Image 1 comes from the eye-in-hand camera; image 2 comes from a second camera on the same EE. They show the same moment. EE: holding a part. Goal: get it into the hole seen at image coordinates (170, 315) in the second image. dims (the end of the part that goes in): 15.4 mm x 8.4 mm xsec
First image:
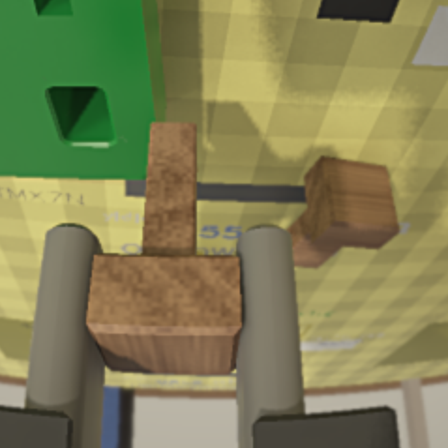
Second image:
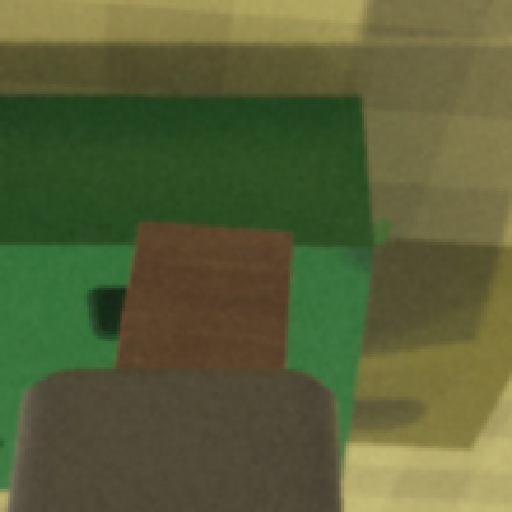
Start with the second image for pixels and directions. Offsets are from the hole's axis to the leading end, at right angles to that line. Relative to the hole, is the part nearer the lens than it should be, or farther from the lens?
Nearer
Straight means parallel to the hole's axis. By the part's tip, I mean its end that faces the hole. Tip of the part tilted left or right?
Right
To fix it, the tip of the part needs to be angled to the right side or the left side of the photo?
It needs to be angled to the left side.
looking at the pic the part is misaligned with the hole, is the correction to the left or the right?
to the left
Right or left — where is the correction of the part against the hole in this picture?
Left
